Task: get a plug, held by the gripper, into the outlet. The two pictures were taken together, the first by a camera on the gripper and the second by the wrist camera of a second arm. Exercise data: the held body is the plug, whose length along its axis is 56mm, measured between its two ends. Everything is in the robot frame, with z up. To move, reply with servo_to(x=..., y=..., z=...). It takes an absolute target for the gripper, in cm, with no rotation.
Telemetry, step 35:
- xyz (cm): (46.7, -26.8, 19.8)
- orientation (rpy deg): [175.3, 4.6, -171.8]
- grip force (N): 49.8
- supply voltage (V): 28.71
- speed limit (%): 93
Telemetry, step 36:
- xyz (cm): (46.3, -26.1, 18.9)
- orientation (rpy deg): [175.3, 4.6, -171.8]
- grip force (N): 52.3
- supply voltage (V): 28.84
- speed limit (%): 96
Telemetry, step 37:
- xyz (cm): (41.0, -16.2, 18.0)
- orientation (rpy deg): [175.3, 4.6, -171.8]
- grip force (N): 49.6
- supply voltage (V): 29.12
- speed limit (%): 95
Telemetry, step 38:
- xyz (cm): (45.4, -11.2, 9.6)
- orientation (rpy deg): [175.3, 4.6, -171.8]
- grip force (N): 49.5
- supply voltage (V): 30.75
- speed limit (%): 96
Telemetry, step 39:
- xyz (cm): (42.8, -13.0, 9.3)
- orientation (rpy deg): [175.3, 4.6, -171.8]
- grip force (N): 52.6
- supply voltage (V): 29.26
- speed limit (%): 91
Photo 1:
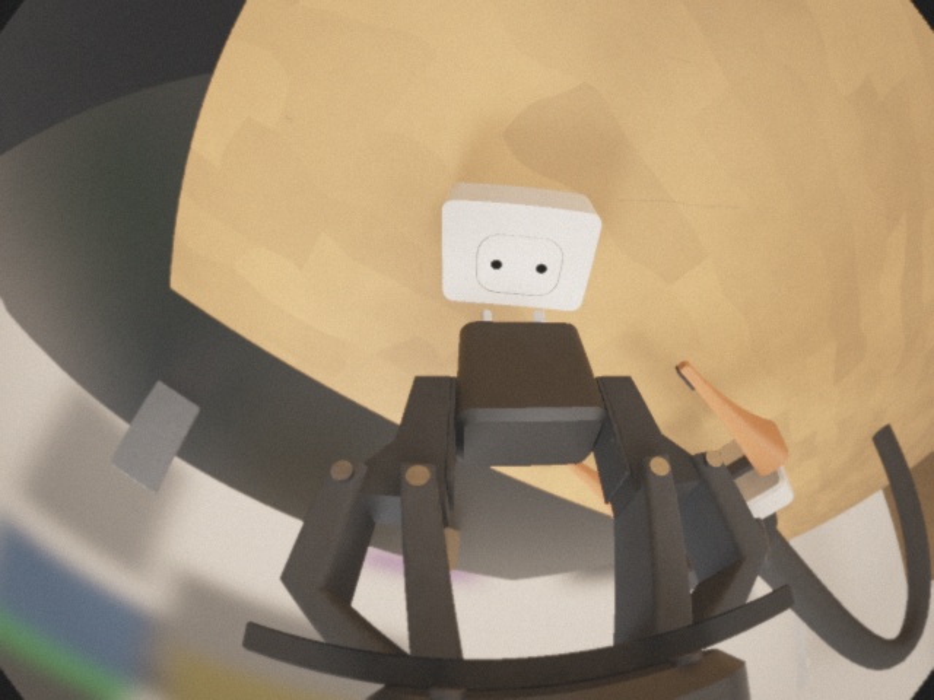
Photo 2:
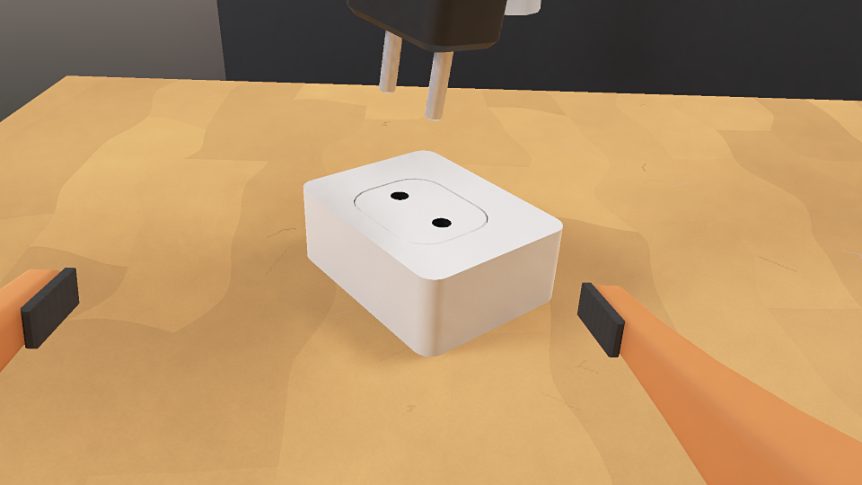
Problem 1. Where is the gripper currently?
(42.8, -13.0, 9.3)

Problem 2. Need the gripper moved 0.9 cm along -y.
servo_to(x=42.8, y=-13.9, z=9.3)

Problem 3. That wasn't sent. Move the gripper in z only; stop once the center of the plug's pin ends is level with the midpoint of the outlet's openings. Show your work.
Now at (42.8, -13.0, 9.3)
Move by (0.0, 0.0, -3.0)
x: 42.8 + 0.0 = 42.8
y: -13.0 + 0.0 = -13.0
z: 9.3 - 3.0 = 6.3
=> servo_to(x=42.8, y=-13.0, z=6.3)
